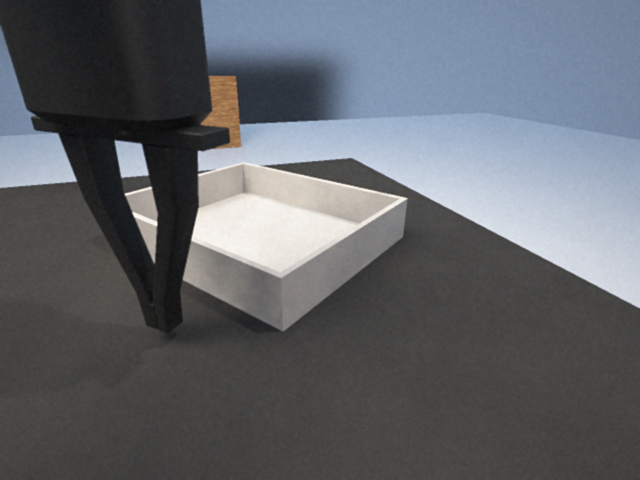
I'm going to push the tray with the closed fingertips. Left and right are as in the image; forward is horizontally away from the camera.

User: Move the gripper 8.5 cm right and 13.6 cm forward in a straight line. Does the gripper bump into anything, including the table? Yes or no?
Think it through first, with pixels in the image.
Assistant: Path of the gripper's tip: (164, 323) to (327, 220)
Height above the table: 0.9 cm to 0.9 cm
After 3.1 cm, a finger hits the tray at (229, 256).
Answer: Yes
